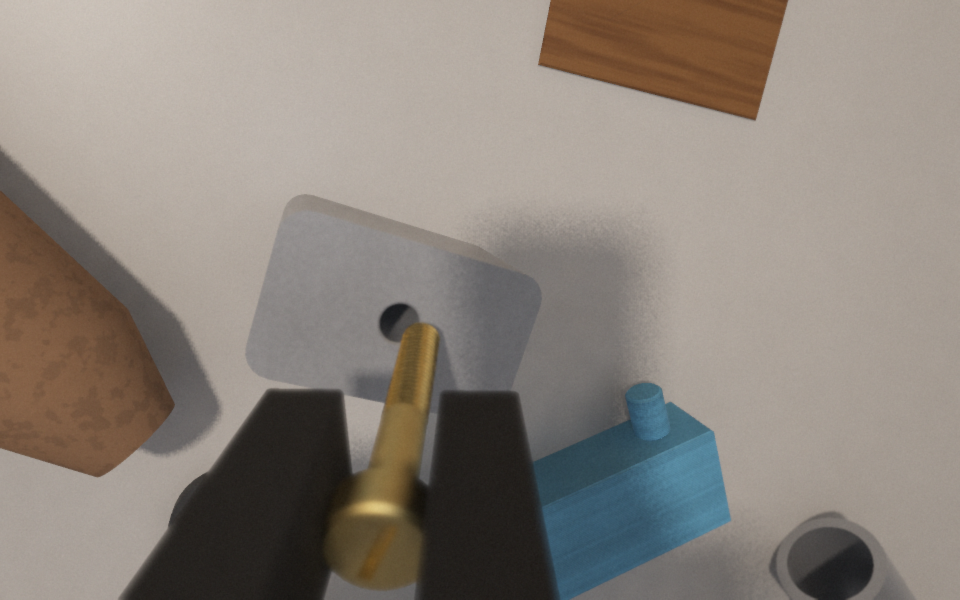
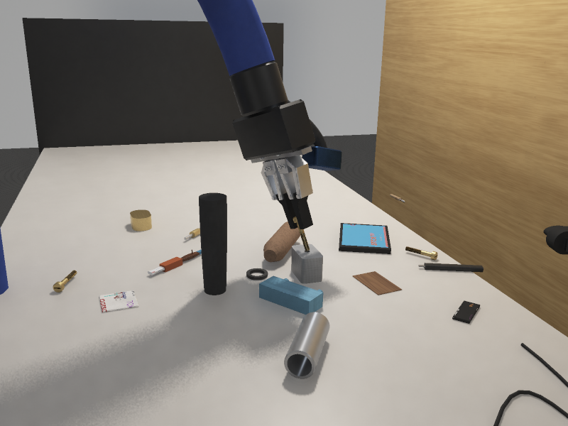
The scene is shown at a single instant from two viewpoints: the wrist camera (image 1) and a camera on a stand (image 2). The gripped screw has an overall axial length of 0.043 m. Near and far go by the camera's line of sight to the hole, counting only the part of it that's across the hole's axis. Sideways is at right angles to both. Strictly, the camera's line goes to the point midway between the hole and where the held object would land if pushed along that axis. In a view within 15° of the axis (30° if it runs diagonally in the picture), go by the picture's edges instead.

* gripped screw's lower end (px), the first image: (421, 338)
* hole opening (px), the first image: (400, 323)
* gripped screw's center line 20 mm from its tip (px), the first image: (406, 412)
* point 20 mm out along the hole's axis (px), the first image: (422, 366)
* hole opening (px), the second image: (307, 251)
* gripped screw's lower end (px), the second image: (307, 250)
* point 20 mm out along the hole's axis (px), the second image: (307, 235)
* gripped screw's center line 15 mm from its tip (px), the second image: (303, 238)
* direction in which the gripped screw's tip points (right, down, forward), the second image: [0.30, 0.94, 0.19]
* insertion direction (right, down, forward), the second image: [-0.02, 0.95, 0.32]
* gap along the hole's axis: 3 mm
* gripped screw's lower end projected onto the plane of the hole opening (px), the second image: (307, 252)
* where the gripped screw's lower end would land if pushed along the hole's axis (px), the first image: (418, 333)
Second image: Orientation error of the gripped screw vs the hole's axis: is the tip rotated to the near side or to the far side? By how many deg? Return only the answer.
6 degrees to the near side
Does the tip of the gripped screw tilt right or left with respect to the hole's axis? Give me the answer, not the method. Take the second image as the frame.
right
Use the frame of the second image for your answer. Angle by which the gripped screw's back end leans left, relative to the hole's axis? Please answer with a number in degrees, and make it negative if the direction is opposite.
19
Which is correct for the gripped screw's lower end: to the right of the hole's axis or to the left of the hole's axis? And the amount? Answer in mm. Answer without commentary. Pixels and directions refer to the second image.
0 mm
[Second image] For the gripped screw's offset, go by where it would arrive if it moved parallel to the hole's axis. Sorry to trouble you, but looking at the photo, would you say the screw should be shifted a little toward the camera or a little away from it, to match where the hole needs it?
away
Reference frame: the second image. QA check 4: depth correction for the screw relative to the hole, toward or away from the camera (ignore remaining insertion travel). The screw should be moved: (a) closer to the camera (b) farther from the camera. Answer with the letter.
b
